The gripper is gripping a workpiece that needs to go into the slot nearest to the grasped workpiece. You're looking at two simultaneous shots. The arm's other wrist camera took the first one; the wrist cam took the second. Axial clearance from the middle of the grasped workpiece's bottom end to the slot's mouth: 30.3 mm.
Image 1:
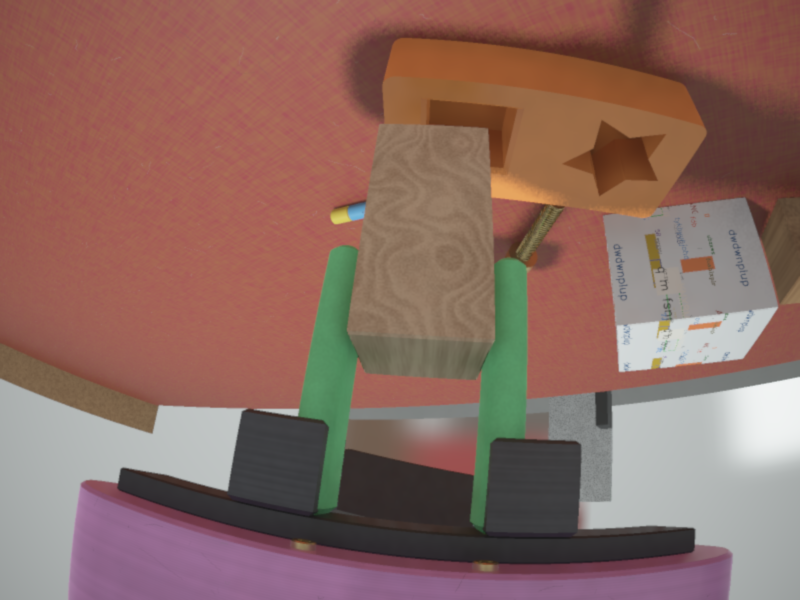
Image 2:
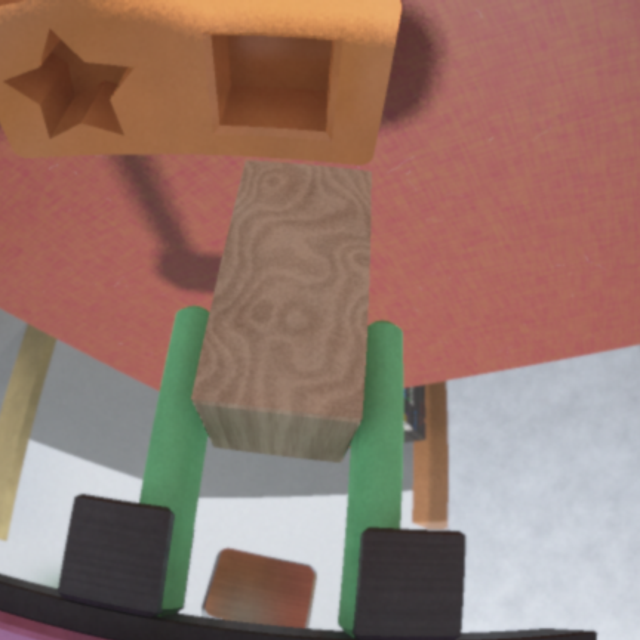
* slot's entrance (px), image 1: [468, 139]
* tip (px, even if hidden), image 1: [432, 160]
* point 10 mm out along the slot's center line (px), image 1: [467, 156]
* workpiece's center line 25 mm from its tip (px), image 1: [429, 224]
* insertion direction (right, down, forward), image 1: [0.11, -0.90, 0.43]
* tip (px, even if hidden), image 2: [306, 205]
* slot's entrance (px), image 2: [271, 88]
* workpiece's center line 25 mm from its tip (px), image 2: [297, 279]
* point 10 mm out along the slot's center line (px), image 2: [268, 107]
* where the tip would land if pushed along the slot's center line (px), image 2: [311, 136]
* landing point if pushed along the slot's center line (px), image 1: [438, 101]
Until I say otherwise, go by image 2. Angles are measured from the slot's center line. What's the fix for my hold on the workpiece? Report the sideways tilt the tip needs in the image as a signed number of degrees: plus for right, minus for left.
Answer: -2°
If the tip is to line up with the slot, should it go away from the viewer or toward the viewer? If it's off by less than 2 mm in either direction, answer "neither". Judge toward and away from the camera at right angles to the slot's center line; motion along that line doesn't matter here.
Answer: toward
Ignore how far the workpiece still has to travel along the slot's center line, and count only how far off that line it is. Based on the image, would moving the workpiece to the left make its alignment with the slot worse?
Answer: No
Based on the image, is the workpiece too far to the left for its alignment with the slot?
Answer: No
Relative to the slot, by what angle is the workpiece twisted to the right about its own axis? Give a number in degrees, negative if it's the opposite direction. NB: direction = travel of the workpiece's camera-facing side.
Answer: -1
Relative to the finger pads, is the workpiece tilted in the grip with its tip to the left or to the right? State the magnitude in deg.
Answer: right, 2°
